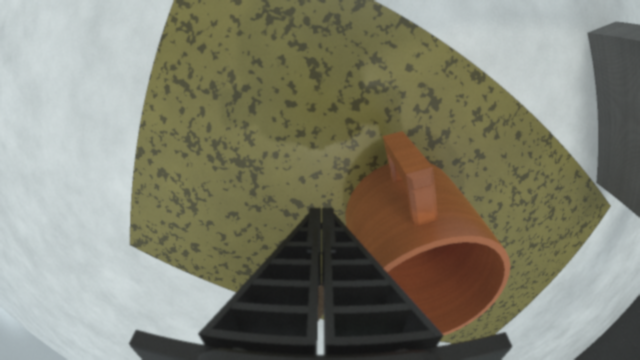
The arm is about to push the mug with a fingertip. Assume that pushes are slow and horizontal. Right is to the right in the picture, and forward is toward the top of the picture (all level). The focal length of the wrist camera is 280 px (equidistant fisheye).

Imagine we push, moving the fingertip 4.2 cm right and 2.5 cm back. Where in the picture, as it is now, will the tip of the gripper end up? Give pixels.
[403, 263]

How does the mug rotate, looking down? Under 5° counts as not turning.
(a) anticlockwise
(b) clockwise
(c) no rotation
c

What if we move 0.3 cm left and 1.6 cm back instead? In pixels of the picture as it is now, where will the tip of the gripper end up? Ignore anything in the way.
[315, 252]

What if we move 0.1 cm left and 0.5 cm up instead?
[318, 232]

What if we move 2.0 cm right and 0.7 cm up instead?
[369, 235]

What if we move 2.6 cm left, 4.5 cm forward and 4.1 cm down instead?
[270, 103]
